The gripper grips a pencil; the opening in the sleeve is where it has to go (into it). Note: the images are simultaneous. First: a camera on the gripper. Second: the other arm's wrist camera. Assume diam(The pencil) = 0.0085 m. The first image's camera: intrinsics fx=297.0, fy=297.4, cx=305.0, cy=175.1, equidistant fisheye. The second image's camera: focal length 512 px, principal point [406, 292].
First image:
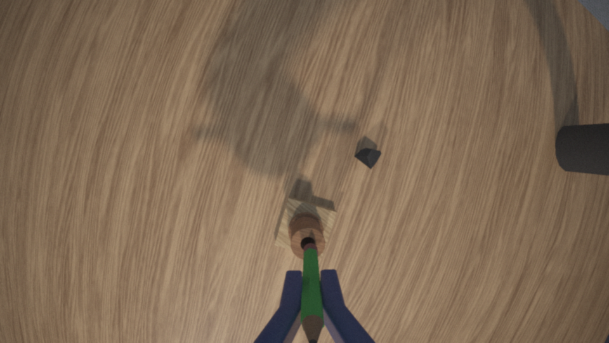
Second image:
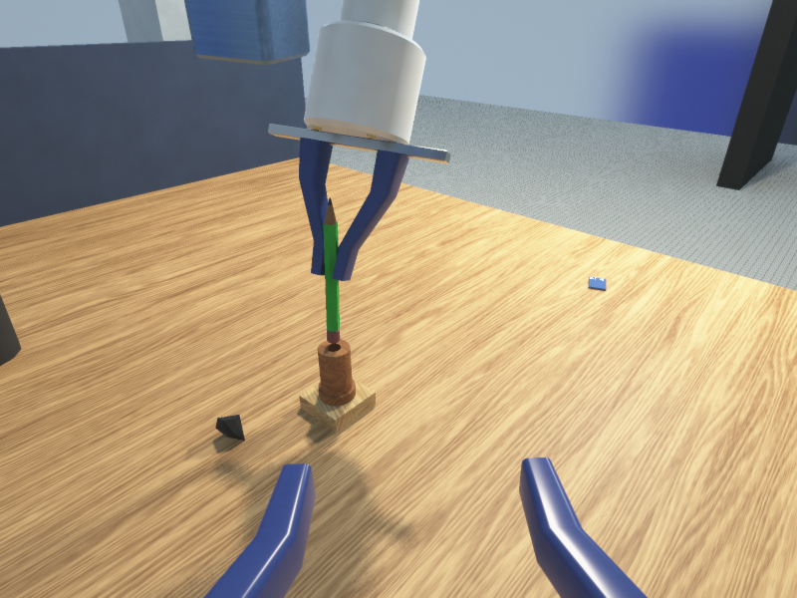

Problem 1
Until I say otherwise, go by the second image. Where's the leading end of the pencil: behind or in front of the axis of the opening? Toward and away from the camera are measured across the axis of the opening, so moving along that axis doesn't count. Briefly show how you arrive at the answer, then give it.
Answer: The second image: leading end at [333, 340], opening at [333, 347]
The first image: leading end at [310, 249], opening at [307, 244]
Let g be the gap along the axis, d the offset away from the second image's camera, and s the offset to the right in the second image
s ≈ 0.1 mm
In the second image it looks 4.4 mm out along the axis: 0.82 g + 0.57 d = 4.4
In the first image it looks 3.5 mm out along the axis: 0.29 g + 0.87 d + 0.4 s = 3.5
Solving: g = 3.4 mm, d = 2.8 mm
Answer: Behind

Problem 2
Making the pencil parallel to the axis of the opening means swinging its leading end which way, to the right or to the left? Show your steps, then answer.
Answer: Leading end at [333, 340]
50 mm back along its center line: [331, 273]
If it were straight, that would be at [328, 272]
The difference has a component of 3.5 px to the right
At about 1.66 px/mm, that's 3.5 / 1.66 = 2.1 mm
Its rear end leans asin(2.1 / 50) = 2° that way, so its leading end points to the left
Answer: Right

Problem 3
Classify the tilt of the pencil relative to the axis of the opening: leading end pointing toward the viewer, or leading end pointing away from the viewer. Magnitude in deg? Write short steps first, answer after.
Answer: If it were straight, the pencil would be seen about 56° from end-on
It's seen about 55° from end-on
Its rear end leans 56 - 55 = 1° toward the viewer, so its leading end points away from the viewer
Answer: 1° away
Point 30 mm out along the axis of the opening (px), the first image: [310, 260]
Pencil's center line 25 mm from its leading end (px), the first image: [311, 264]
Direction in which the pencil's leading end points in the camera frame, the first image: [0.01, -0.07, 1.00]
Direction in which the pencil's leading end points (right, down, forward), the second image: [-0.05, 0.87, 0.50]
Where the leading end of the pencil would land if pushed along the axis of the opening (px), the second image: [333, 345]
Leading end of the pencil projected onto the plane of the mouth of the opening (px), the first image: [310, 247]

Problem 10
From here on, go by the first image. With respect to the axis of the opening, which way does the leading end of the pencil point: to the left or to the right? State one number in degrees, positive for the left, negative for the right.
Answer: -3

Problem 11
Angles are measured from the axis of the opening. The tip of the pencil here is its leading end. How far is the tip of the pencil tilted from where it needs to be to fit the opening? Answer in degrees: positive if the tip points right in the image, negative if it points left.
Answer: +3°
